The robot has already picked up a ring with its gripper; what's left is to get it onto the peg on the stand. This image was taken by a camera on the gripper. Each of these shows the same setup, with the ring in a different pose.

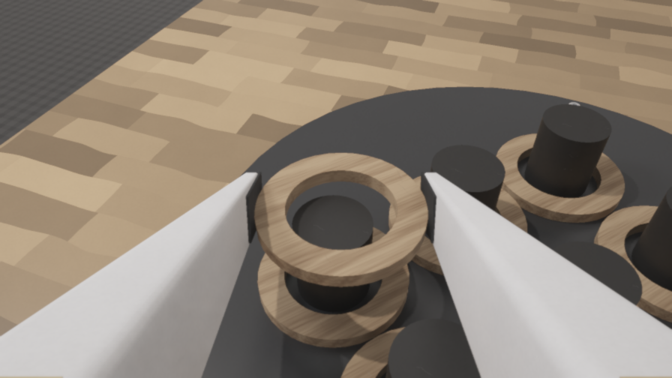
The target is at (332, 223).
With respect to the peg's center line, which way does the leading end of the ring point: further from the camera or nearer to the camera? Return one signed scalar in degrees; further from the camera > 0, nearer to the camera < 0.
0.0
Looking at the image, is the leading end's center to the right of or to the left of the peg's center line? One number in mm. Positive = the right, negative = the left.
2.4
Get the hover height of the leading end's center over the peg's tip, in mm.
2.5 mm

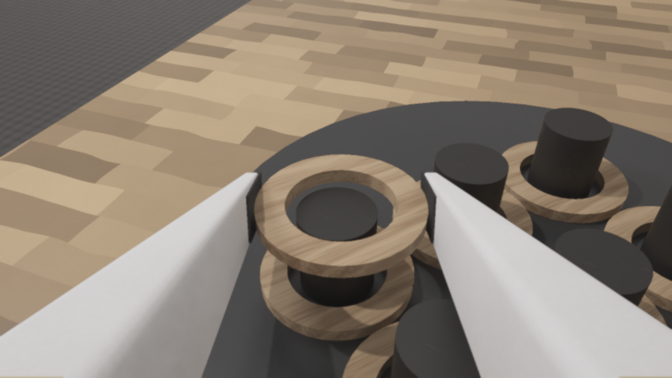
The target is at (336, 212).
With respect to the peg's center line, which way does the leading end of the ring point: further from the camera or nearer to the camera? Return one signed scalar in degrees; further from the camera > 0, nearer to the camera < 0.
0.0
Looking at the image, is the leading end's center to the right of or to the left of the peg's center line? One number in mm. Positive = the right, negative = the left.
1.2
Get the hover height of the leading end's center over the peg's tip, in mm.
0.2 mm

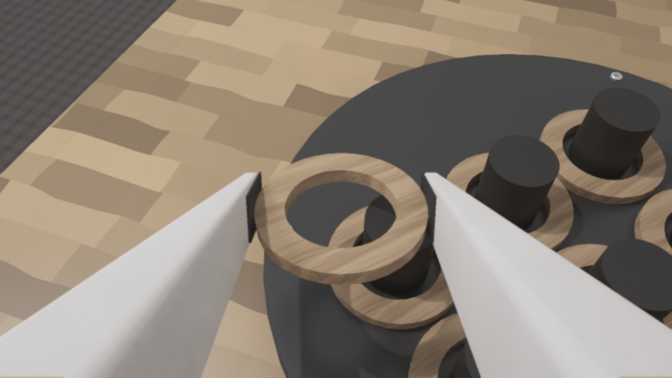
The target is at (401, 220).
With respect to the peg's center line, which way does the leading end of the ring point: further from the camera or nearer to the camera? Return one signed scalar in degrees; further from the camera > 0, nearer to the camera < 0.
-10.2
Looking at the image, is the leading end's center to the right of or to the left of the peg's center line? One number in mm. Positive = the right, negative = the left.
-18.0
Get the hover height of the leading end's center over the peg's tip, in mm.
12.0 mm

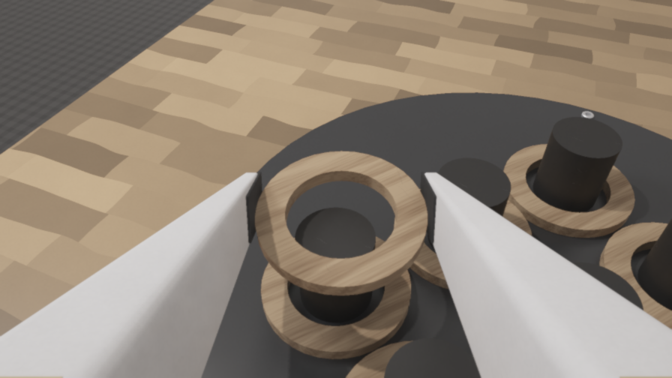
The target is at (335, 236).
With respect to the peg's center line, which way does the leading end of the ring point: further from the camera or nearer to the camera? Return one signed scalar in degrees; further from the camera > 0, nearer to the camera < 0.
4.6
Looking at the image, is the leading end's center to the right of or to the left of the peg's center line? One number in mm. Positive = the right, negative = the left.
1.8
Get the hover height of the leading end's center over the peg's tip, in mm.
4.8 mm

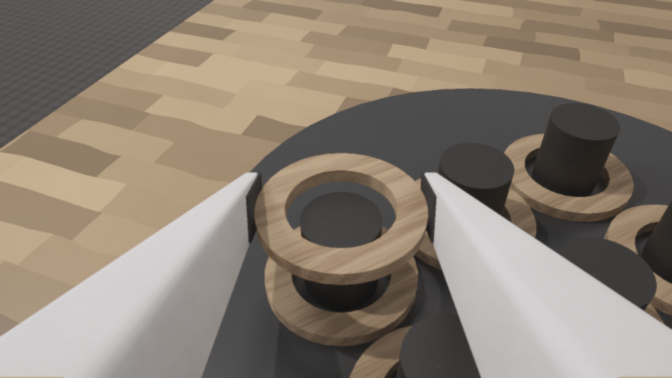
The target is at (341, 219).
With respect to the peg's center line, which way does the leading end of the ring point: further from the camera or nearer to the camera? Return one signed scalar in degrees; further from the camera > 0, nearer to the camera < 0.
0.0
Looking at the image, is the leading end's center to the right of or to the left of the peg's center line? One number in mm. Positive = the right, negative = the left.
0.0
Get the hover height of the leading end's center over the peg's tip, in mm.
0.7 mm

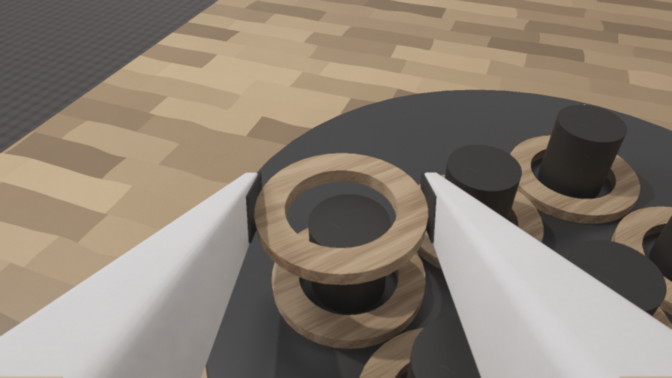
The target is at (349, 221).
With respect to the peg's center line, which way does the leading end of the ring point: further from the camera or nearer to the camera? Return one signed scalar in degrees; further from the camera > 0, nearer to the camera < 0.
0.0
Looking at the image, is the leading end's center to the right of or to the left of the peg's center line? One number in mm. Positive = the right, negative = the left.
-2.3
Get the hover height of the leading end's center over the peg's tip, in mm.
1.0 mm

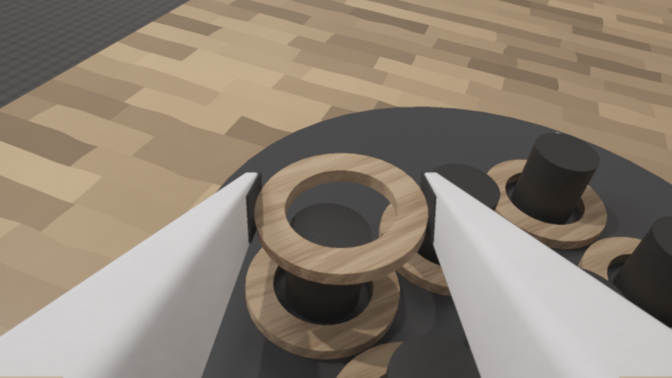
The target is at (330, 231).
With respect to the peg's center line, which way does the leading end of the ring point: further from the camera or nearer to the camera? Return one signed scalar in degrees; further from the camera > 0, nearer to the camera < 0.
1.1
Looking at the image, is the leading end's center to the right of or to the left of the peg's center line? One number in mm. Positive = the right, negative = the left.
2.4
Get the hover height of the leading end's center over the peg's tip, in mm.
2.9 mm

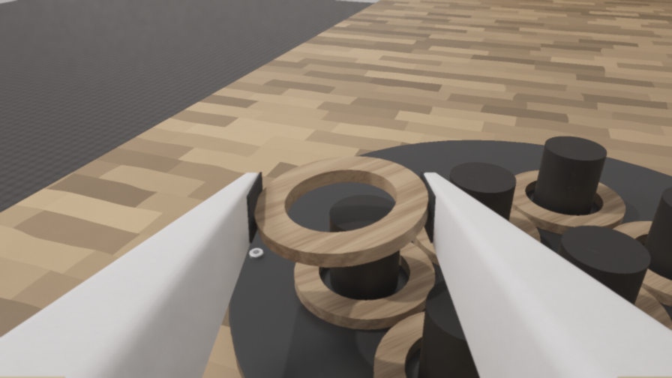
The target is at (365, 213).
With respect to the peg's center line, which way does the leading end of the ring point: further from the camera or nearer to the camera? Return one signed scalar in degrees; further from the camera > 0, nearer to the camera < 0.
2.7
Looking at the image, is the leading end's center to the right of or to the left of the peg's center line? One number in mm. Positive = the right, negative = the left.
-7.1
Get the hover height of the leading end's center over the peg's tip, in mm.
11.1 mm
